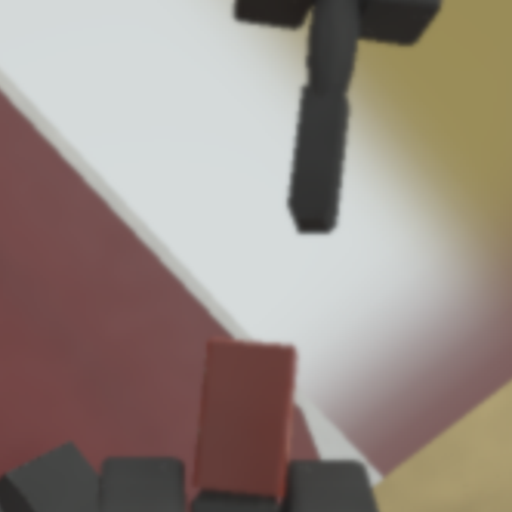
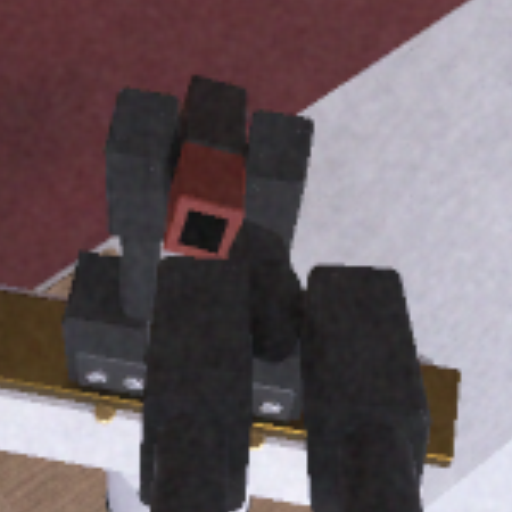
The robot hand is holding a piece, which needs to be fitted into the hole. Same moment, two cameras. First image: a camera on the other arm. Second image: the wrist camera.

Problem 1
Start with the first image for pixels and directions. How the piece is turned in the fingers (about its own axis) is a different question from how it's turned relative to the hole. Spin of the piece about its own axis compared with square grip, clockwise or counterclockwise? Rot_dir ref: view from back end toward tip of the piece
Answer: clockwise
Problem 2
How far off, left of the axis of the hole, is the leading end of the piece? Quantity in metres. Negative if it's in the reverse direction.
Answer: -0.005
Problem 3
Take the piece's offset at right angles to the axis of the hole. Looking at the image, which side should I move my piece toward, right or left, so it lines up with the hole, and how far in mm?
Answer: Left, 5 mm
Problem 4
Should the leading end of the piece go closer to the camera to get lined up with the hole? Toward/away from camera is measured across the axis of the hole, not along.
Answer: yes
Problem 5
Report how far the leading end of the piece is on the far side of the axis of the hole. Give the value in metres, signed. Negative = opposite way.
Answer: 0.010
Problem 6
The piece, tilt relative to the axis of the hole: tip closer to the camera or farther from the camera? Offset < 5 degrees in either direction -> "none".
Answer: closer
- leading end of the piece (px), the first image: (311, 226)
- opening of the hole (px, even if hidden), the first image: (254, 346)
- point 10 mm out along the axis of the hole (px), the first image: (262, 263)
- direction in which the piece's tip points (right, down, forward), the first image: [-0.14, 0.94, -0.31]
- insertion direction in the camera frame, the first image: [-0.10, 0.99, -0.04]
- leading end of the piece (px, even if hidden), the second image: (252, 241)
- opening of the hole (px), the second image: (203, 231)
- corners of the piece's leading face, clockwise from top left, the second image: (246, 222), (272, 235), (259, 260), (233, 248)
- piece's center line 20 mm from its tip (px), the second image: (265, 287)
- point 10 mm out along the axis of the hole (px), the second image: (200, 266)
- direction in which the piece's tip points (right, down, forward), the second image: [-0.03, -0.30, 0.95]
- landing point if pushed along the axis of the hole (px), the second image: (253, 181)
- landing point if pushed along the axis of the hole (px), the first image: (297, 360)
